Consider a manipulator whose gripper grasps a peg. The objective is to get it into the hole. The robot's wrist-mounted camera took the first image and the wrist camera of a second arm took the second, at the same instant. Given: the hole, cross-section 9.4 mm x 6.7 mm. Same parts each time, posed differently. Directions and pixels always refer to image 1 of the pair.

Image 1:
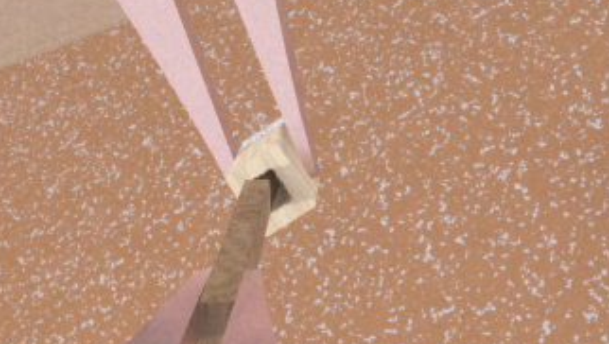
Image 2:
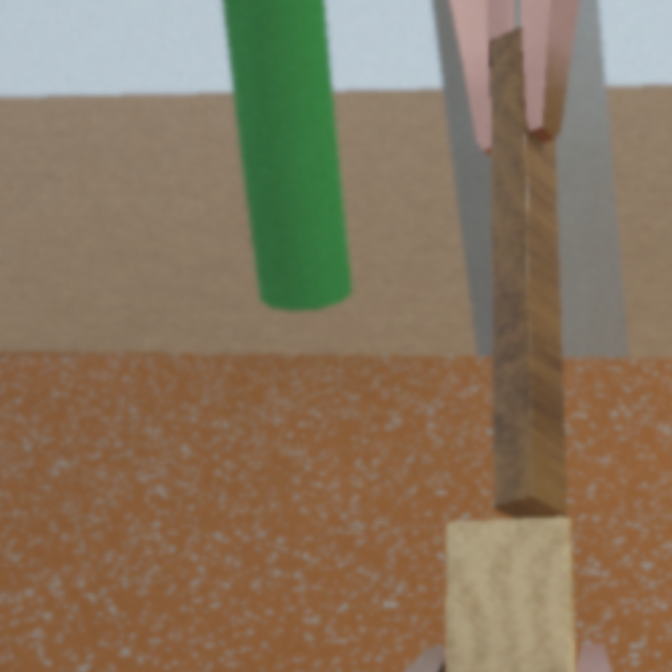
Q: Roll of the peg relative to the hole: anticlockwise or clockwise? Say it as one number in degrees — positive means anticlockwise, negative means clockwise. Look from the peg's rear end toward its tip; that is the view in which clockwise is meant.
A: -32

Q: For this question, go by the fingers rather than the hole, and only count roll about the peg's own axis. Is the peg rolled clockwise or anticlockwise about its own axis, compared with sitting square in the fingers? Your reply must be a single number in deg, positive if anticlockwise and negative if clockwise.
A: 0

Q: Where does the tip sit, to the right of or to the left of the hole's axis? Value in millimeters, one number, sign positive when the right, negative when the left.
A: -3

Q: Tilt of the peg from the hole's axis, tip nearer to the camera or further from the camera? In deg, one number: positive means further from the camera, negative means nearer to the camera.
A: 0
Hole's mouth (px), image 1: (270, 191)
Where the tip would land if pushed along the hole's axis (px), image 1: (258, 193)
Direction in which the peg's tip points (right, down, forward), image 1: [0.00, -0.16, 0.99]

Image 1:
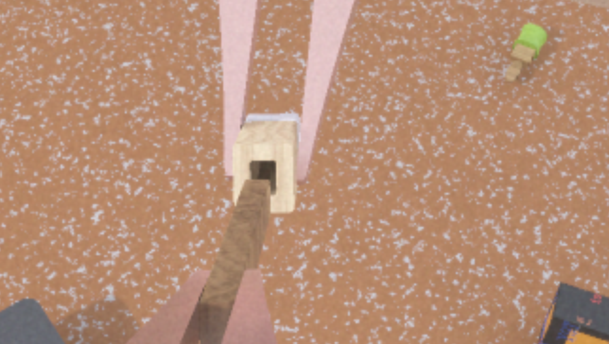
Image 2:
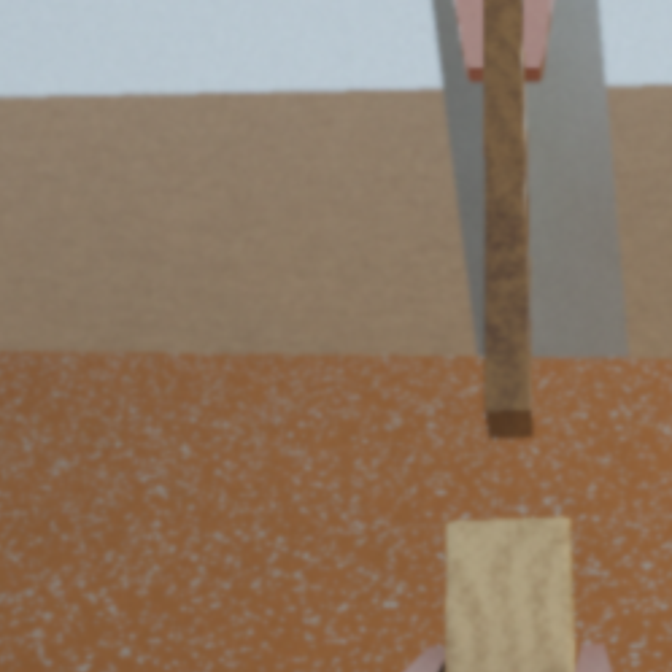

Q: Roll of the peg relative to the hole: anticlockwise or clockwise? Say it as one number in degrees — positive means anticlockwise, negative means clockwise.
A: 0

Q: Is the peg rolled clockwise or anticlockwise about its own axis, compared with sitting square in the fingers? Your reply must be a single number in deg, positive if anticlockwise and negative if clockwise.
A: 0

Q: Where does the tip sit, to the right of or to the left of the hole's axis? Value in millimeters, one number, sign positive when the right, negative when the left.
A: 0

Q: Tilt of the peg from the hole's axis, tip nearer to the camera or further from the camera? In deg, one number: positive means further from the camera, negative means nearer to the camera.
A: 0
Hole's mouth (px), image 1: (263, 178)
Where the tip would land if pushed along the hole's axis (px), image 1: (263, 178)
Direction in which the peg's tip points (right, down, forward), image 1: [0.00, -0.16, 0.99]
